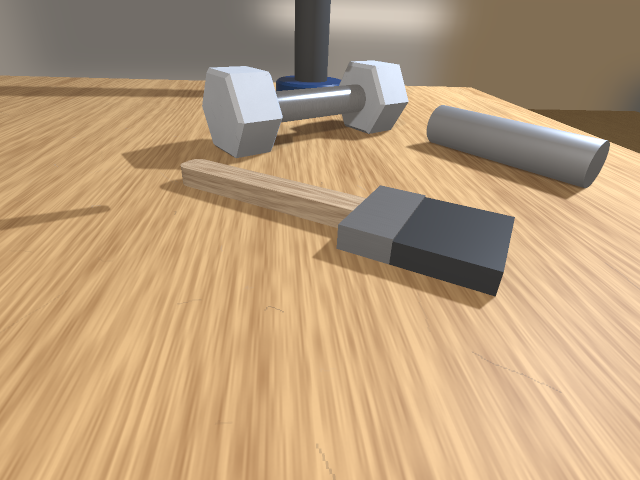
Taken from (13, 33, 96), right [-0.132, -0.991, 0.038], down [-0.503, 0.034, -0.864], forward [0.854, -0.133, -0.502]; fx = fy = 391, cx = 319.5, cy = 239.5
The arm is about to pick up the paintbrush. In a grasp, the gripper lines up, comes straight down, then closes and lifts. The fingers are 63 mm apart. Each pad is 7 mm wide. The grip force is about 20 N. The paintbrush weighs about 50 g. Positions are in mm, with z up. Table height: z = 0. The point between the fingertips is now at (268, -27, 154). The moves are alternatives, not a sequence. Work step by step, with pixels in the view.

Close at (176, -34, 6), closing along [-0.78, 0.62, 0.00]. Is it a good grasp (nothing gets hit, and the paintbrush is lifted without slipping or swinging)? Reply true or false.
Open fingertips: (377, 254) and (423, 204)
Their height above the table: 6 mm
Way in: clear.
The fingers overlap it by 7 mm from their tips.
Width at the pads: 55 mm
Once gripped, the pads press on it head-on.
Weight: about 50 g
Center of mass: (359, 214), 25 mm horizontally from the middle of where it's gripped
The pads can hold that.
Answer: true

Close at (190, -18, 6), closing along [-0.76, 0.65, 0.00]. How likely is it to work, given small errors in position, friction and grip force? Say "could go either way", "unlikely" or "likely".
Open fingertips: (334, 239) and (390, 195)
Their height above the table: 6 mm
Way in: clear.
The fingers overlap it by 7 mm from their tips.
Width at the pads: 55 mm
Once gripped, the pads press on it head-on.
Weight: about 50 g
Center of mass: (359, 214), 2 mm horizontally from the middle of where it's gripped
The pads can hold that.
Answer: likely

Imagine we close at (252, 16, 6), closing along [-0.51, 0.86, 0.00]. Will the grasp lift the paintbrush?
Open fingertips: (247, 182) and (328, 163)
Their height above the table: 6 mm
Way in: a finger hits the paintbrush at (248, 176).
Answer: No.
